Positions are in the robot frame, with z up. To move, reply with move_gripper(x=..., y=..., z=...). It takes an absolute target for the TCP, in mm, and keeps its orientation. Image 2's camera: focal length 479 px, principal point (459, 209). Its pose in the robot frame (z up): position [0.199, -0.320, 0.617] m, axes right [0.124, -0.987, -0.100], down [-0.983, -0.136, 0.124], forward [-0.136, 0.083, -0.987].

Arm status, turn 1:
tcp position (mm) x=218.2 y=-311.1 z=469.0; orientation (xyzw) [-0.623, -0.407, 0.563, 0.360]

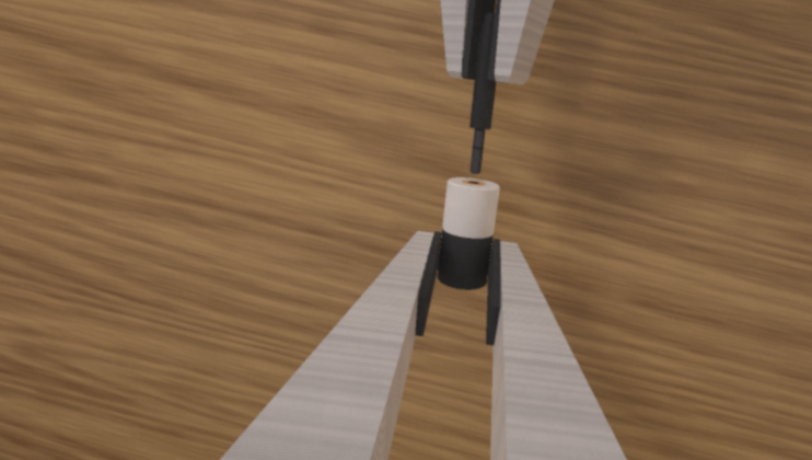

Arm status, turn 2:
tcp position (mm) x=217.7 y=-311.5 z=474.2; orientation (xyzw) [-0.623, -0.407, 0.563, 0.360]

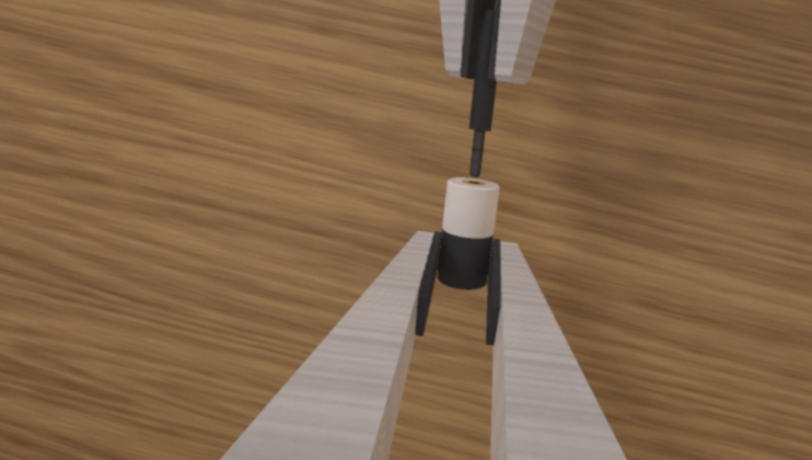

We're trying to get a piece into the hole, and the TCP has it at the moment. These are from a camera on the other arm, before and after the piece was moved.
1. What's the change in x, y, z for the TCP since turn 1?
x=-0.5 y=-0.4 z=5.2

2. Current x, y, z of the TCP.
x=217.7 y=-311.5 z=474.2
